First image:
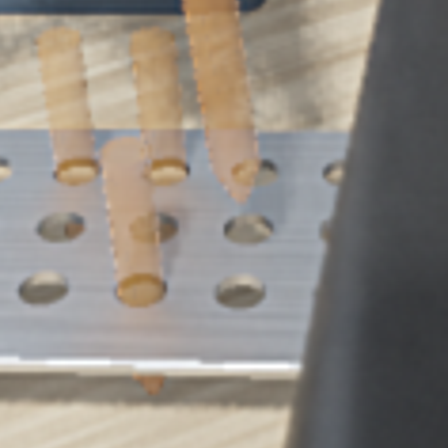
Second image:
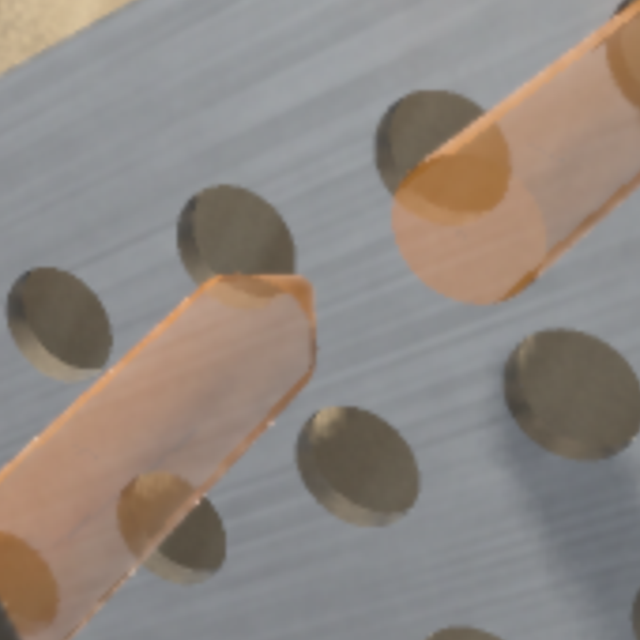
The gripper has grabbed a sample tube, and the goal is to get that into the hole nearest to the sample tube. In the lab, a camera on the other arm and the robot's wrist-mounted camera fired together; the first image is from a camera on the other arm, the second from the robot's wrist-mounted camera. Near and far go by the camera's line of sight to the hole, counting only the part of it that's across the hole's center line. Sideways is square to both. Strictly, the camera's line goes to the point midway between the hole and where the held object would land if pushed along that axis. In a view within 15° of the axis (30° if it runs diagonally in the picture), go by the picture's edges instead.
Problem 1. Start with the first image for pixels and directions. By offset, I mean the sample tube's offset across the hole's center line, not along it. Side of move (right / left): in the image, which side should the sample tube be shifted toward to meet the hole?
Left
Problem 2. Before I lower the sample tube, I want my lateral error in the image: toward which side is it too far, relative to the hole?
The right.
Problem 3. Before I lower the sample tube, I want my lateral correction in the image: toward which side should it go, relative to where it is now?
The left.
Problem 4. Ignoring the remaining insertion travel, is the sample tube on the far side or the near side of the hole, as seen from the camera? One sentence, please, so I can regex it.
It is on the far side.
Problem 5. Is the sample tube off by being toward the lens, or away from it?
Away from the lens, 1.3 mm.
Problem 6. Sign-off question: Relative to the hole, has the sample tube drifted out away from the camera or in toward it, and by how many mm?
Out away from the camera, 1.3 mm
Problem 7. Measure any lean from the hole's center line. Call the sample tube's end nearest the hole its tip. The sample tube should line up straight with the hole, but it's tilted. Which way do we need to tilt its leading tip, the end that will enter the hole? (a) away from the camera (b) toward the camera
a
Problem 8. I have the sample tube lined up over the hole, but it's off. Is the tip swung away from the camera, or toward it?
Toward the camera.
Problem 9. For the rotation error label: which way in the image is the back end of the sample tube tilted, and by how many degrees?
Left, 4°
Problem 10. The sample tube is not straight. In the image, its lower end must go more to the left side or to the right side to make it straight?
left
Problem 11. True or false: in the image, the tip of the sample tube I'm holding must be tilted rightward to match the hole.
False
